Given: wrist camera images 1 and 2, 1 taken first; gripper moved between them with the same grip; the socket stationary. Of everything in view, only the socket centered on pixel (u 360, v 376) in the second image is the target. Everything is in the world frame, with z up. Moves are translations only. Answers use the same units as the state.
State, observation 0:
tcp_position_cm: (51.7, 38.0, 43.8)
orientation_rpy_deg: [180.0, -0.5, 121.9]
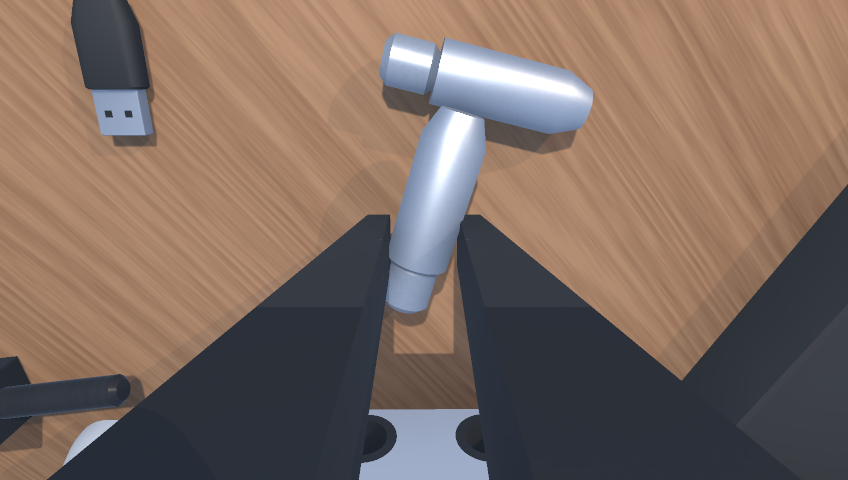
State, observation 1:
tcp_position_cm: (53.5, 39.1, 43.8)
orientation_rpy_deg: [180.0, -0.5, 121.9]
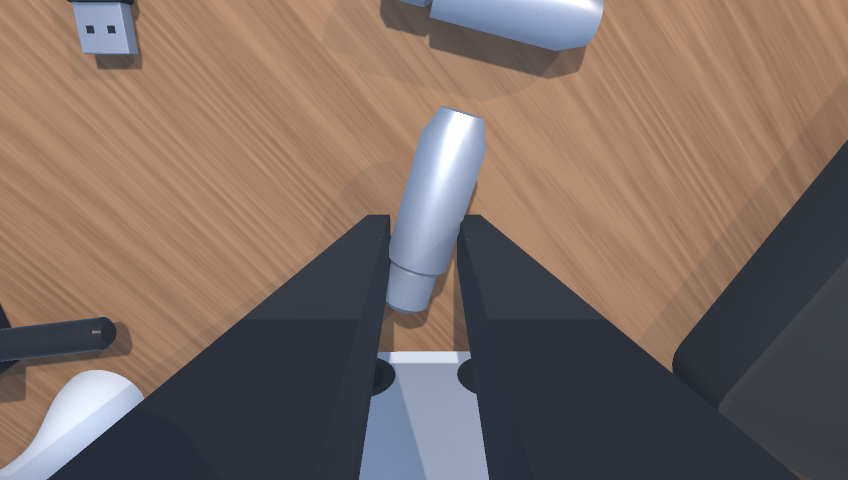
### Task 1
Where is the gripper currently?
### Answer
(53.5, 39.1, 43.8)

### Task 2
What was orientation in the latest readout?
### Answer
[180.0, -0.5, 121.9]

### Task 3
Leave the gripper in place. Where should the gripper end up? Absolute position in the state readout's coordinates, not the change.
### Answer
(53.5, 39.1, 43.8)
